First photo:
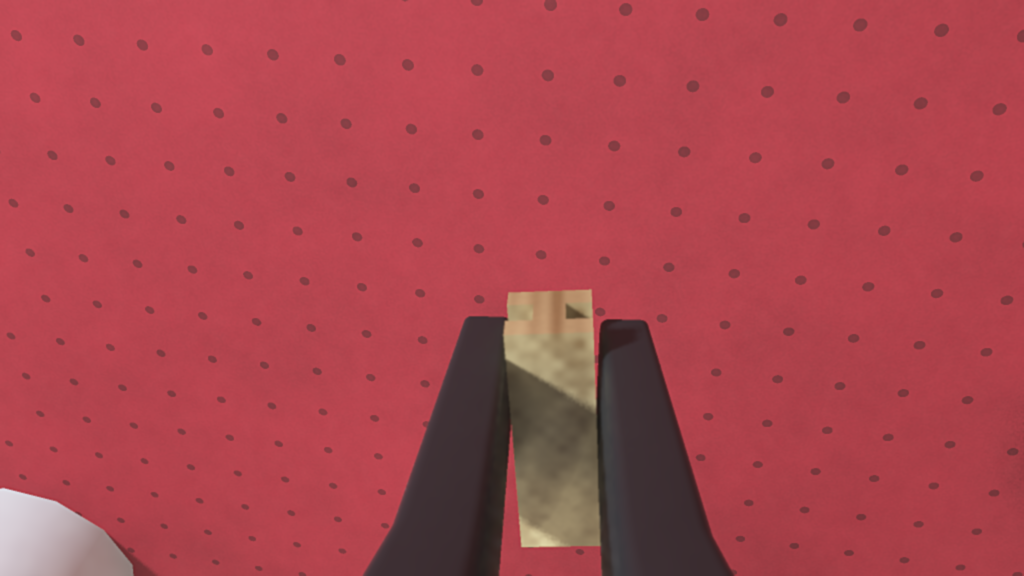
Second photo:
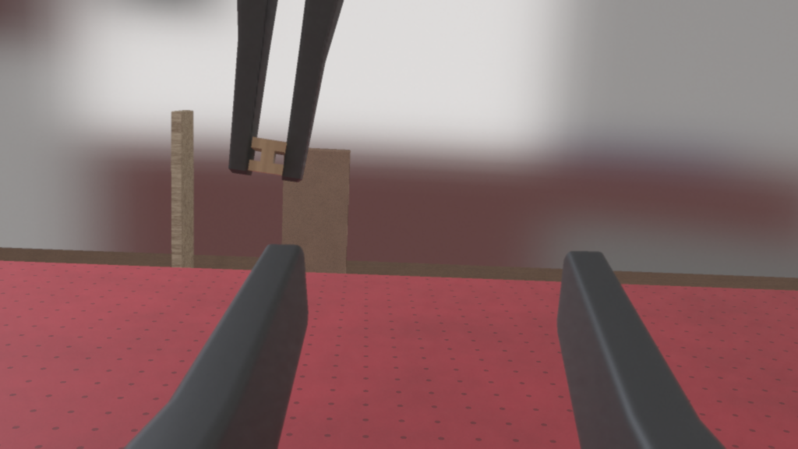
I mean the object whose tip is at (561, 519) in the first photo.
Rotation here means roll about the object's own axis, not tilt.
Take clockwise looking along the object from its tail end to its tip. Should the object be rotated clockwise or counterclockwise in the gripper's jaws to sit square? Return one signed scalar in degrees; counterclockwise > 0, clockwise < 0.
0
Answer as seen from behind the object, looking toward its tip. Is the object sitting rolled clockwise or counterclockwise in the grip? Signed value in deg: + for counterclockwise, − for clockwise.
0
